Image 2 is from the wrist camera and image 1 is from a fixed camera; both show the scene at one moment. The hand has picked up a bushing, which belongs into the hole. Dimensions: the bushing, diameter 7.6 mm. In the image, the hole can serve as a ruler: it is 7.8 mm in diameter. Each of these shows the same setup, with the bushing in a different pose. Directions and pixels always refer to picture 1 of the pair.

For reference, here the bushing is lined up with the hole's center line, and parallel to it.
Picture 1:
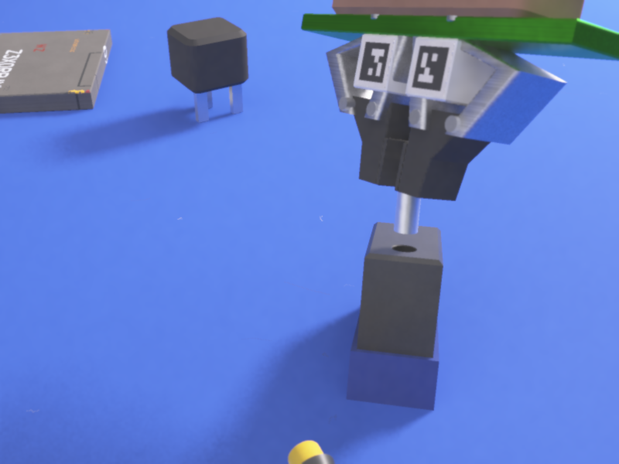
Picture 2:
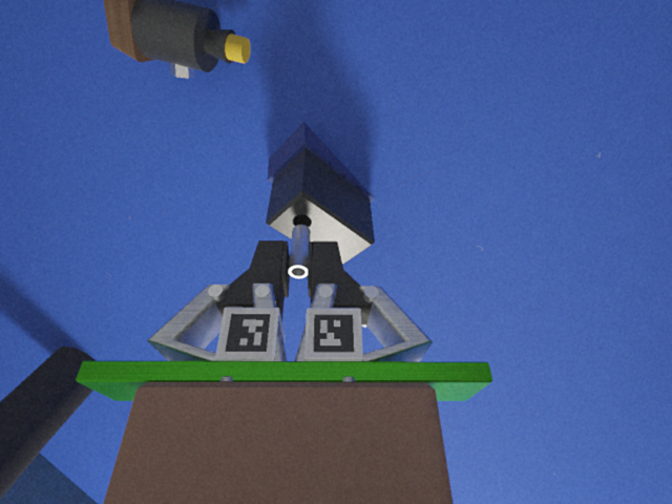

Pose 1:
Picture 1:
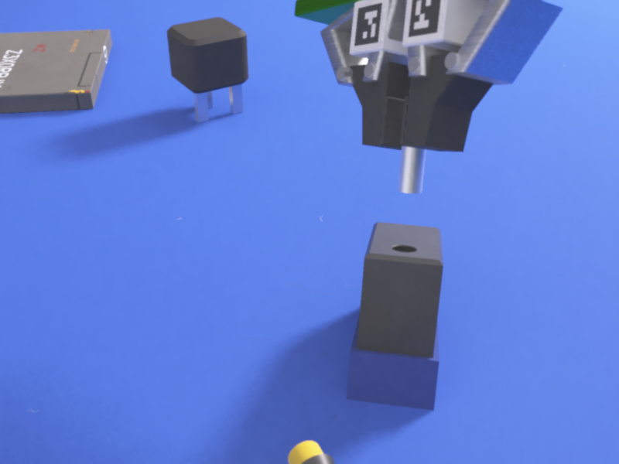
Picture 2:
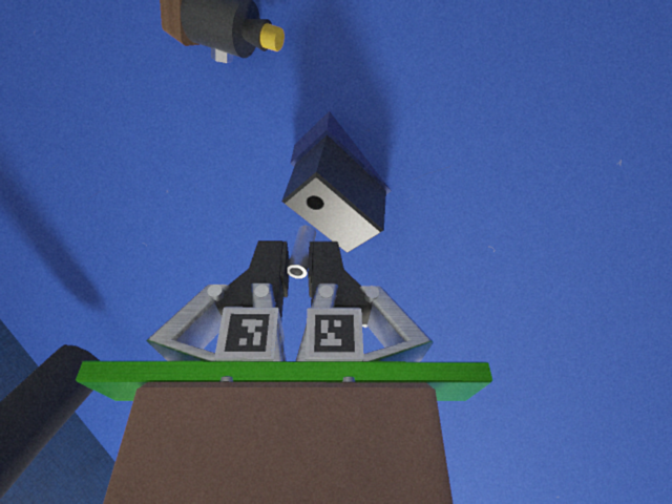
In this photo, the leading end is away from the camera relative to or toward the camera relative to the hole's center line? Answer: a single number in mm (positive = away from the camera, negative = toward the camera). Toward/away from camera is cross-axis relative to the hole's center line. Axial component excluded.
0
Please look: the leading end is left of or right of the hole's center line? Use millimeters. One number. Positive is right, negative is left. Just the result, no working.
0
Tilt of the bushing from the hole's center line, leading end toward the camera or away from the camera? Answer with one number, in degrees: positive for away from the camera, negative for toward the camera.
0
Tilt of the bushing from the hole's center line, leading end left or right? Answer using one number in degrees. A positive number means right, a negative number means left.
0
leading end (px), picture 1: (409, 191)
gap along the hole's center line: 19 mm
